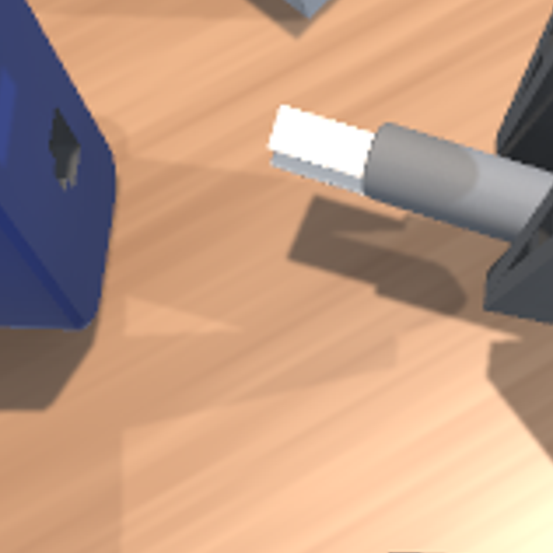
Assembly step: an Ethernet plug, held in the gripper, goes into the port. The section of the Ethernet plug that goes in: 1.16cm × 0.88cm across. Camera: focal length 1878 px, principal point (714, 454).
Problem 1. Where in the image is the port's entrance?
(64, 147)

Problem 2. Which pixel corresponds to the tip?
(284, 131)

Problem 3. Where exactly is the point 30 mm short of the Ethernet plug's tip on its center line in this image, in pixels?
(475, 191)

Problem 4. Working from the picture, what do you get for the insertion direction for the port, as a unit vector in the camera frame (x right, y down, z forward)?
[-1.00, -0.03, -0.01]

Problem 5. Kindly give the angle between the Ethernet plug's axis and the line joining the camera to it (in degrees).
72°

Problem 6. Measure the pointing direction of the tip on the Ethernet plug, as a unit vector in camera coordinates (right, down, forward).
[-0.95, -0.30, 0.05]

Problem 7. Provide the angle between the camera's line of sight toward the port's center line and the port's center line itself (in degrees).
72°

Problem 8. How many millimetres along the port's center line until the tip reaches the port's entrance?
31 mm

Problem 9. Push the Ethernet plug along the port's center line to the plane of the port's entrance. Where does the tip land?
(75, 124)

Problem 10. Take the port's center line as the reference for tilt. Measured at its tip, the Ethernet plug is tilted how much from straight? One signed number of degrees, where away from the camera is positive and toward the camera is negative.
+6°

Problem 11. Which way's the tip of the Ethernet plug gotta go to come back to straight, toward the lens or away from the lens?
Toward

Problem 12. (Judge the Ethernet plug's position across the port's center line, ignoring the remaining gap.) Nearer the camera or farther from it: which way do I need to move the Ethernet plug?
Nearer the camera.

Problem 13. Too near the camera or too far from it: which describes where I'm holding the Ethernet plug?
Too far from it.

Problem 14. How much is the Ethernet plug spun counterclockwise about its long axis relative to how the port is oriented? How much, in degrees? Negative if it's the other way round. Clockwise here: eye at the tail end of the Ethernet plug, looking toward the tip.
22
